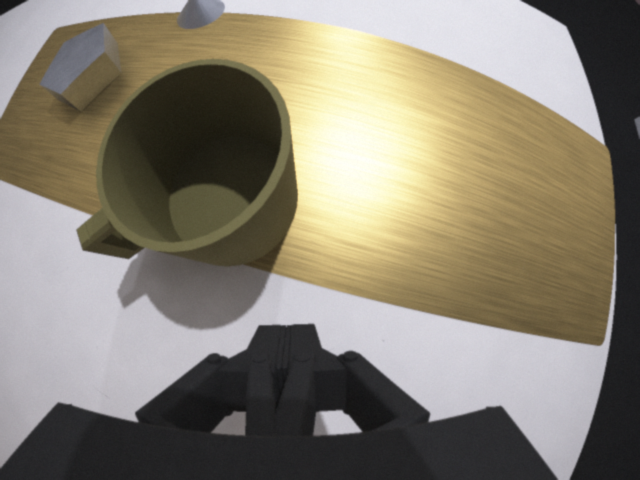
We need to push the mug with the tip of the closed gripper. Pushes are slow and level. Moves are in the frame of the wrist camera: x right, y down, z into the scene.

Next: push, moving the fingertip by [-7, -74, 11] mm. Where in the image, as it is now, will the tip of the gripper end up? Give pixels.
[273, 170]

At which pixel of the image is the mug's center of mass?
[205, 185]

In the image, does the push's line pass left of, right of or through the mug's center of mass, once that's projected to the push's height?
Right of it

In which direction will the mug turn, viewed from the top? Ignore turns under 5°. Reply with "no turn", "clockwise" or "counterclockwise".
counterclockwise

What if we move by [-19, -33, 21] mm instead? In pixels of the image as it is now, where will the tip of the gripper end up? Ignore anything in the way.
[251, 260]

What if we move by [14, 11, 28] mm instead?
[320, 345]
